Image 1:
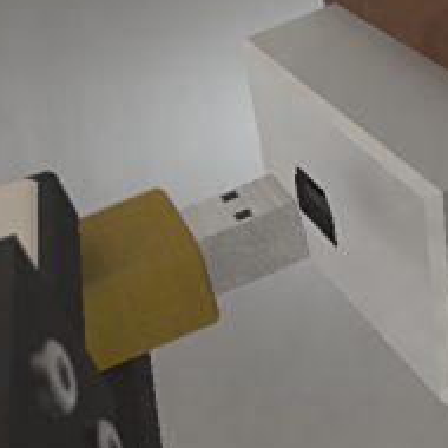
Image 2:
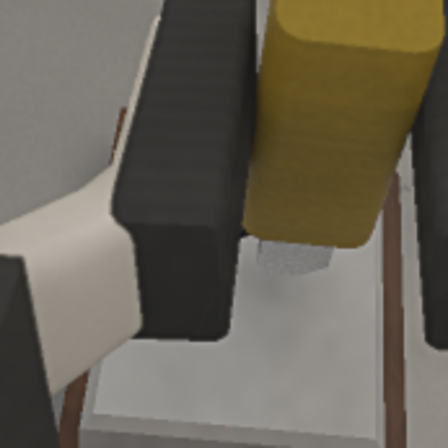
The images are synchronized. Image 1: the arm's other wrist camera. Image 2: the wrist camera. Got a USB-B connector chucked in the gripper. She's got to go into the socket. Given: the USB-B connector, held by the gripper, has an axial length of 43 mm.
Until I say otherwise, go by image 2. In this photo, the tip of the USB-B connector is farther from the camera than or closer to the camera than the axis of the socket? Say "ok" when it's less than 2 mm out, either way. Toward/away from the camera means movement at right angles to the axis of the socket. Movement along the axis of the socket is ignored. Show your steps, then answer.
Image 2: tip at [293, 237], socket at [236, 199]
Image 1: tip at [289, 211], socket at [314, 203]
Let g be the gap along the axis, d the offset away from image 2's camera, and s the offset to the right in image 2
s ≈ 7.1 mm
In image 2 it looks -2.2 mm out along the axis: 0.41 g + 0.91 d - 0.07 s = -2.2
In image 1 it looks 2.8 mm out along the axis: 0.94 g + 0.19 d - 0.28 s = 2.8
Solving: g = 6.0 mm, d = -4.6 mm
Answer: Closer
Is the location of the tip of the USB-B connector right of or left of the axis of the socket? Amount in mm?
7.1 mm right
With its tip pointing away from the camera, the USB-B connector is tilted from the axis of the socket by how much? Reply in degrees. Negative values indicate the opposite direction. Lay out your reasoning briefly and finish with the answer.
If it were straight, the USB-B connector would be seen about 23° from end-on
It's seen about 26° from end-on
Its back end leans 26 - 23 = 3° farther from the camera, so its tip points closer to the camera
Answer: -3
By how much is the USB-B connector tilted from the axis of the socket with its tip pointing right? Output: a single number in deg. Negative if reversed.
+3
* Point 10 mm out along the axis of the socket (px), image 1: [240, 234]
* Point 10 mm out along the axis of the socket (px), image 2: [246, 158]
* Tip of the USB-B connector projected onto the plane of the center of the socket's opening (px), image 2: [285, 259]
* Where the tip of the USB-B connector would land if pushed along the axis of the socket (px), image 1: [336, 191]
